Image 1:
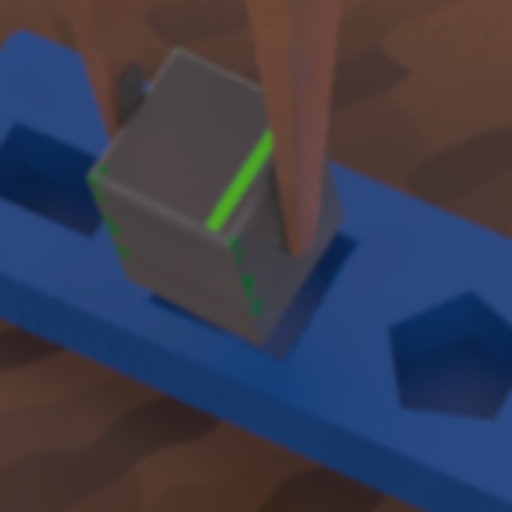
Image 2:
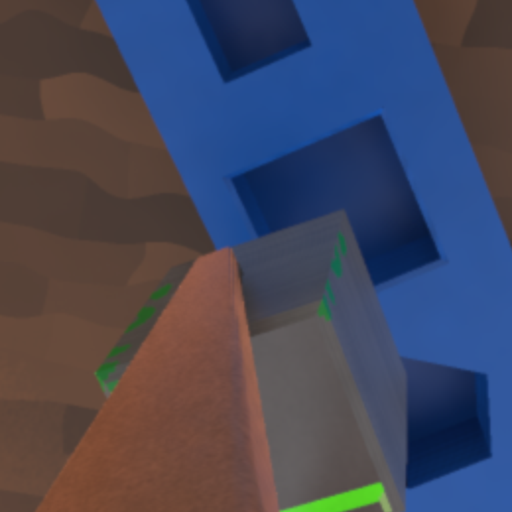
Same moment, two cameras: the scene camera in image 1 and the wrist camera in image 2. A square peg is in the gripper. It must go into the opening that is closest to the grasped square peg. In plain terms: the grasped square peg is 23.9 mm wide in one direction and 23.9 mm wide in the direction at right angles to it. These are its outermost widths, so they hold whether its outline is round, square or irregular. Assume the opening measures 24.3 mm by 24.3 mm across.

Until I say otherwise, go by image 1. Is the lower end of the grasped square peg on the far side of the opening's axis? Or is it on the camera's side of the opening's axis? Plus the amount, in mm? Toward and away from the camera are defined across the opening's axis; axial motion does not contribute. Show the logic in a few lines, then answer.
Image 1: leading end at [236, 251], opening at [252, 267]
Image 2: leading end at [290, 318], opening at [337, 220]
Let g be the gap along the axis, d the offset away from image 1's camera, and s the offset to the right in image 1
s ≈ -2.0 mm
In image 1 it looks 2.6 mm out along the axis: 0.51 g + 0.86 d = 2.6
In image 2 it looks 12.2 mm out along the axis: 0.26 g - 0.79 d + 0.56 s = 12.2
Solving: g = 21.6 mm, d = -9.8 mm
Final answer: camera's side, 9.8 mm
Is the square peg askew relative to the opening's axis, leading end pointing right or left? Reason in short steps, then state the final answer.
Leading end at [236, 251]
30 mm back along its center line: [206, 157]
If it were straight, that would be at [219, 144]
The difference has a component of 15.4 px left
At about 7.01 px/mm, that's 15.4 / 7.01 = 2.2 mm
Its tail end leans asin(2.2 / 30) = 4° that way, so its leading end points right
Final answer: right
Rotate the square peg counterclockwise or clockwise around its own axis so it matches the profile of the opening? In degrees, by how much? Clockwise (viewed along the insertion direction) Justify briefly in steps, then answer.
Across its leading end, its midline runs from [198, 309] to [274, 194]
Matched to the opening, that would run from [202, 311] to [271, 193]
So it's rolled about 3° clockwise
Final answer: counterclockwise, 3°
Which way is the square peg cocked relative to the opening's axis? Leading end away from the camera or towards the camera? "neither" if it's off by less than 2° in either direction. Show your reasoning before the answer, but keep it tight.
If it were straight, the square peg would be seen about 31° from end-on
It's seen about 28° from end-on
Its tail end leans 31 - 28 = 3° towards the camera, so its leading end points away from the camera
Final answer: away
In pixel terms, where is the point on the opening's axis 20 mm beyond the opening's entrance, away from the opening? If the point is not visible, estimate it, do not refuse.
[242, 200]
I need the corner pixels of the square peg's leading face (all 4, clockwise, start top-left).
[213, 165], [335, 224], [260, 340], [137, 279]
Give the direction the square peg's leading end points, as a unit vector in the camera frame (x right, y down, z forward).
[0.10, 0.40, 0.91]
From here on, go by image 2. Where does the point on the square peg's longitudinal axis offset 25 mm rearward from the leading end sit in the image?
[264, 404]
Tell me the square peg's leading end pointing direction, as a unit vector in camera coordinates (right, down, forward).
[0.07, -0.29, 0.95]
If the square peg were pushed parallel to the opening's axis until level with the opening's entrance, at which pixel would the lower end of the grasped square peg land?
[293, 268]
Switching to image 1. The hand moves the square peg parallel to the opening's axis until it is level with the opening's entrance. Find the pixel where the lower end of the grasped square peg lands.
[248, 322]
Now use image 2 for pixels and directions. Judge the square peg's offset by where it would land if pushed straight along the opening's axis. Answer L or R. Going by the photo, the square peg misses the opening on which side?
L
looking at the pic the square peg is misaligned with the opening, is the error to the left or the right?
to the left
